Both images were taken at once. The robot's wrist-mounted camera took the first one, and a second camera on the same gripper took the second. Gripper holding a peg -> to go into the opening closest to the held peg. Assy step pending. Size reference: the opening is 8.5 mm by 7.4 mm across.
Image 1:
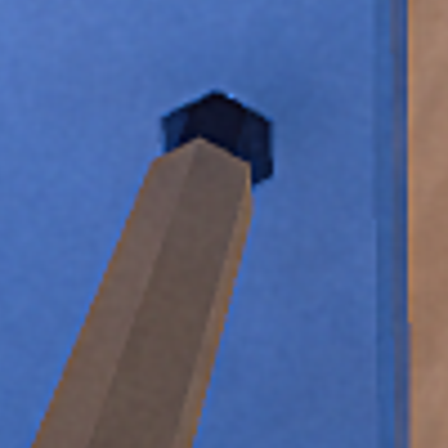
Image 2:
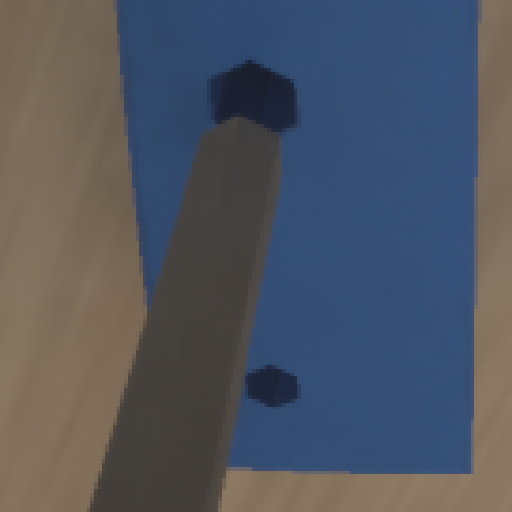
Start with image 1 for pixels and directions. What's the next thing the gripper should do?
It's lined up and straight, so slide it straight in.
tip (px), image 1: (202,188)
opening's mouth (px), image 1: (217,148)
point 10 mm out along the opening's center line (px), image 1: (198,205)
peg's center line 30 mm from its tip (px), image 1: (125,416)
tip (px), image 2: (242,153)
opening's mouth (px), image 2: (252,103)
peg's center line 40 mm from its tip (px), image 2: (160,491)
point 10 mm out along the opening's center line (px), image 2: (238,162)
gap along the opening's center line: 8 mm
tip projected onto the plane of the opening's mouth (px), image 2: (253,106)
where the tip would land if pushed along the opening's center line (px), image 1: (217,143)
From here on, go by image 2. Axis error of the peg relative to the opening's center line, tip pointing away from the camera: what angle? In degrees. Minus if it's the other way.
0.0
